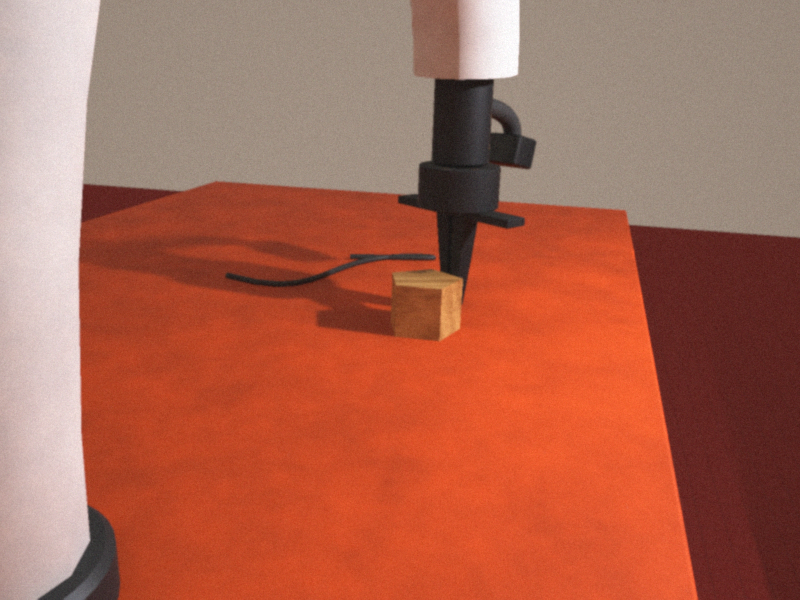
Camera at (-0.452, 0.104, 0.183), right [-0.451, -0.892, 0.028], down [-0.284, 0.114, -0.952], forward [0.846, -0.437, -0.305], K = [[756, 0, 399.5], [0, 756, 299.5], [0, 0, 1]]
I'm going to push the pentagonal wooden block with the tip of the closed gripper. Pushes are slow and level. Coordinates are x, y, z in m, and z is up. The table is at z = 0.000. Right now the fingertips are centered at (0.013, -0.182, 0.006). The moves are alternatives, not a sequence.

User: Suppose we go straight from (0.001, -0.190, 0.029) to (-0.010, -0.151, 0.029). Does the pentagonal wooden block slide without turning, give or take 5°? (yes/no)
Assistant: yes

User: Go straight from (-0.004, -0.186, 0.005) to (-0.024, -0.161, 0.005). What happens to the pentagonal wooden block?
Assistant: It slides, and turns clockwise by about 20° (seen from above).

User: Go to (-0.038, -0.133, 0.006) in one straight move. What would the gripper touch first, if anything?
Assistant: The pentagonal wooden block

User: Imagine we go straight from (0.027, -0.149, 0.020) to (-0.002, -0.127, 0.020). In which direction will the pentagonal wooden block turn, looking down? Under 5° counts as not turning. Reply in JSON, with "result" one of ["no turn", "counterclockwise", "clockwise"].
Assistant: {"result": "counterclockwise"}

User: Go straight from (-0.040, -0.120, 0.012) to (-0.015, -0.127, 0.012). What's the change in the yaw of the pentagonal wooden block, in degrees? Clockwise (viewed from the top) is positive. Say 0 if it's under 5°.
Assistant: 29

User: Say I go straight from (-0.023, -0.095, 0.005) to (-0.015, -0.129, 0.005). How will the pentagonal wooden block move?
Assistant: It slides along with almost no turn.

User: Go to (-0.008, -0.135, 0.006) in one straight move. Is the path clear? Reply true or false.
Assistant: false

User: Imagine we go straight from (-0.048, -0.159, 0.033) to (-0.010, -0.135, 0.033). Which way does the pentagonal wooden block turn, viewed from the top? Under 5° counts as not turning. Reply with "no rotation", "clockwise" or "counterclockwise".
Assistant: clockwise

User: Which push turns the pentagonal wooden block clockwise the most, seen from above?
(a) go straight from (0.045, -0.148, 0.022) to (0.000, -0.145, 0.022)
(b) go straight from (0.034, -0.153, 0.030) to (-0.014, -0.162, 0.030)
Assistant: (b)

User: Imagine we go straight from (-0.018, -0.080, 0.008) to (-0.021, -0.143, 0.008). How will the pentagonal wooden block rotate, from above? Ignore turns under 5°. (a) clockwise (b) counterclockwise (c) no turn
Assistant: b

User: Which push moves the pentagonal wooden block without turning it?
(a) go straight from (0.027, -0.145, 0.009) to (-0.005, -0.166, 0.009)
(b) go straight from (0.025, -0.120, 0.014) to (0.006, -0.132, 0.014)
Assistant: (b)

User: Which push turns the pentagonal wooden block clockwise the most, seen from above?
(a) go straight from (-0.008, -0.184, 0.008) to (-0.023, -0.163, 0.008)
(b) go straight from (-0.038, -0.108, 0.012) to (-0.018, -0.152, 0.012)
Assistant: (a)
